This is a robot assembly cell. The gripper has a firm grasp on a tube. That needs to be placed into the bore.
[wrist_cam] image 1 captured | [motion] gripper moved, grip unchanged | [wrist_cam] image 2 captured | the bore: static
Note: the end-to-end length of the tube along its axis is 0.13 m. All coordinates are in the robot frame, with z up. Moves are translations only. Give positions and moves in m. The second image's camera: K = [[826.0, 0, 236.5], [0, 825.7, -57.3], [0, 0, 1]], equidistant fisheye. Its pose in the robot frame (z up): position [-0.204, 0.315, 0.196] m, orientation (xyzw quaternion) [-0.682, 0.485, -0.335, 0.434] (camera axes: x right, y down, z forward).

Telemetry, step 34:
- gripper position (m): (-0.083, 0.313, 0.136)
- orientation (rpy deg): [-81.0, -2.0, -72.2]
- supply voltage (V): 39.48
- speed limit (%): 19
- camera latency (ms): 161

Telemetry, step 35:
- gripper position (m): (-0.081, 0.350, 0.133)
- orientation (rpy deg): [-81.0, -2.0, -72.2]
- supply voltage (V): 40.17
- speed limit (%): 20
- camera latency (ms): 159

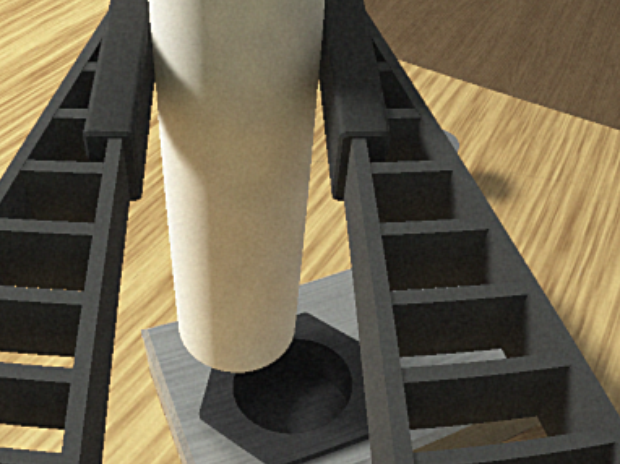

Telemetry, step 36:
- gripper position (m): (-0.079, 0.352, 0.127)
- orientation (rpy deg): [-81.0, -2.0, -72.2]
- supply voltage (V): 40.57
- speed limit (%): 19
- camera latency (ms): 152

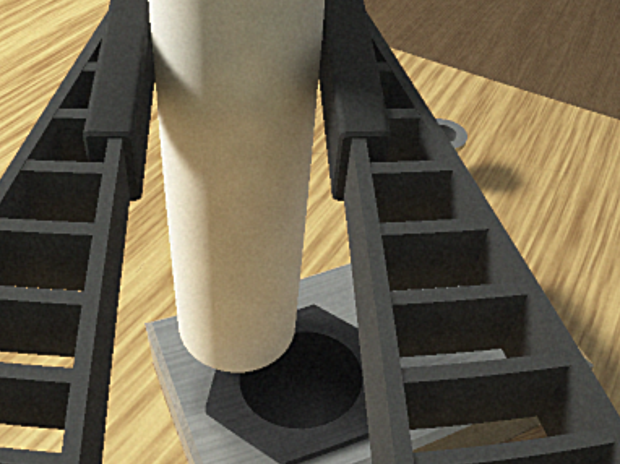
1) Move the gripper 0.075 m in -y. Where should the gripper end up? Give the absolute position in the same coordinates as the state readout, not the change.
(-0.079, 0.277, 0.127)

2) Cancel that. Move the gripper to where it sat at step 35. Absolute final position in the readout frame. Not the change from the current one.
(-0.081, 0.350, 0.133)

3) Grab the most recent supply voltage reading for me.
40.57 V

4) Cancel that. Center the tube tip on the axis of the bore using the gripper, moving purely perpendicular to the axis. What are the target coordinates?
(-0.083, 0.335, 0.128)
